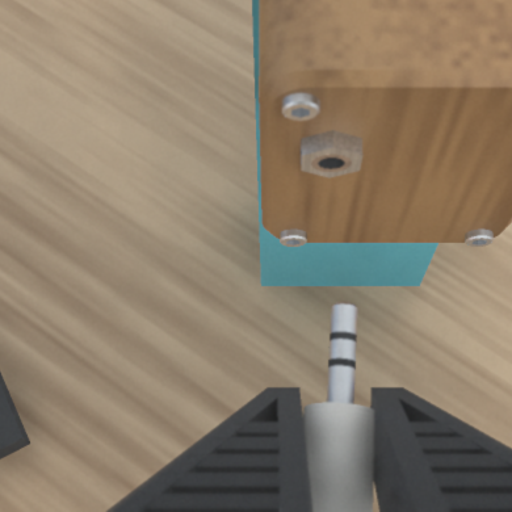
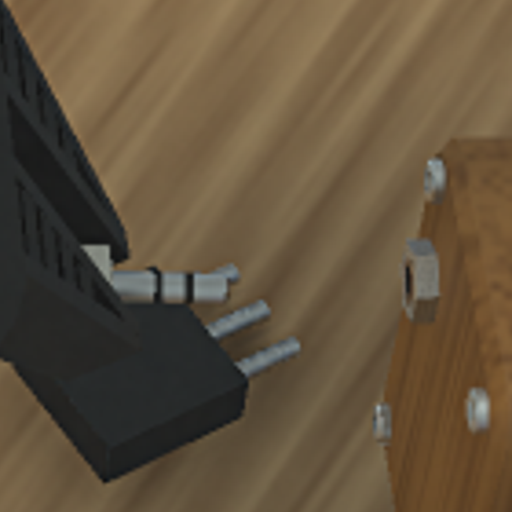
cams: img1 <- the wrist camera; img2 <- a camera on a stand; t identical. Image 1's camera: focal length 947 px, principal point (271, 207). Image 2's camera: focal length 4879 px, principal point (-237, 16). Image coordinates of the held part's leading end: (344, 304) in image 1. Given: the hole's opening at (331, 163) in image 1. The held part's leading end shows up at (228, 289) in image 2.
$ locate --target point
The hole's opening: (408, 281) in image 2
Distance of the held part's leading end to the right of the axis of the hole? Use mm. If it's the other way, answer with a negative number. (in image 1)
1.2
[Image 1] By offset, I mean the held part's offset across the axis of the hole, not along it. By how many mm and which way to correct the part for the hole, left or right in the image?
1.2 mm left
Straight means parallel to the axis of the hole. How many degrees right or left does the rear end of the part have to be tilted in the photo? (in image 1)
4.2° right.
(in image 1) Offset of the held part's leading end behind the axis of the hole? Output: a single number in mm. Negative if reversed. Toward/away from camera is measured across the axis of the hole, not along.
-0.7
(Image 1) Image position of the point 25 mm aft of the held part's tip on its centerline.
(335, 500)
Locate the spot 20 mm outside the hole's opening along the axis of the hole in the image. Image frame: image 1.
(335, 297)
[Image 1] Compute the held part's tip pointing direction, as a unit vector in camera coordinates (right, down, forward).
[0.07, -0.92, 0.40]
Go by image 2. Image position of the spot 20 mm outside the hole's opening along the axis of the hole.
(236, 285)
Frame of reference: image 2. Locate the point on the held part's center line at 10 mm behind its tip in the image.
(142, 286)
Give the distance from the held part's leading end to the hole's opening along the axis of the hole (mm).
21.1 mm
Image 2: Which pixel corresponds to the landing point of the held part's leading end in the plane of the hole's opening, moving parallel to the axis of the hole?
(410, 285)
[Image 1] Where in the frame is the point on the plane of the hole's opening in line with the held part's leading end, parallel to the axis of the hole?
(340, 160)
